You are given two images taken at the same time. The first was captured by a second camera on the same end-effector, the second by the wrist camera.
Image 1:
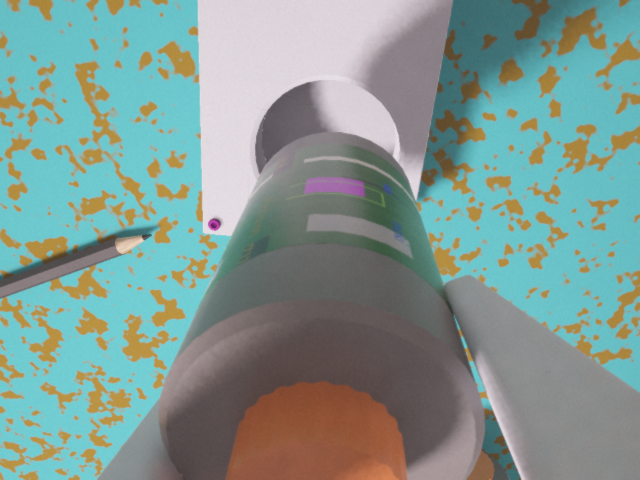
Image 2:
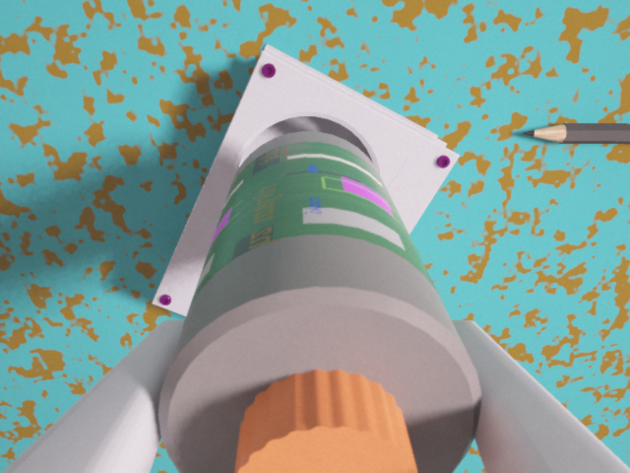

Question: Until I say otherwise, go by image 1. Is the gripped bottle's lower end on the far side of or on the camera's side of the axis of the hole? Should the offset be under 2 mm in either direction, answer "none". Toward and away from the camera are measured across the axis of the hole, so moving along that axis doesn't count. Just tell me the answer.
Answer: Far side
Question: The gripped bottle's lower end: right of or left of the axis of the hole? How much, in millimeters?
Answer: Right, 3.8 mm
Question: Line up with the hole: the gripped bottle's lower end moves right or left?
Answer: Left
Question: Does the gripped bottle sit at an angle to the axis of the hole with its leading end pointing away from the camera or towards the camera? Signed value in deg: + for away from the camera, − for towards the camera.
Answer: 0
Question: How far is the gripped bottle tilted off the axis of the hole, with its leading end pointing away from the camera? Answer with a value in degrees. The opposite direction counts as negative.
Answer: 0
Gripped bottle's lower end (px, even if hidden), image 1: (332, 209)
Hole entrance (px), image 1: (327, 155)
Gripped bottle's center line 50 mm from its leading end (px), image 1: (328, 281)
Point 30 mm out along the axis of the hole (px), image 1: (324, 179)
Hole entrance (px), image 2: (307, 186)
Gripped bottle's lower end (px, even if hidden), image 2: (307, 208)
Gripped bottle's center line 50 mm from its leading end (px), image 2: (312, 276)
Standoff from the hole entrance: 44.1 mm
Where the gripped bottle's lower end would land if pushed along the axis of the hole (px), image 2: (305, 171)
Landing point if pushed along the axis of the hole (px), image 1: (334, 169)
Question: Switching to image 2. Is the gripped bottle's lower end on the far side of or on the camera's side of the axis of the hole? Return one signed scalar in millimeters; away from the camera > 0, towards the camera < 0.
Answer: -7.2
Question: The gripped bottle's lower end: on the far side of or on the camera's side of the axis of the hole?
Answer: Camera's side
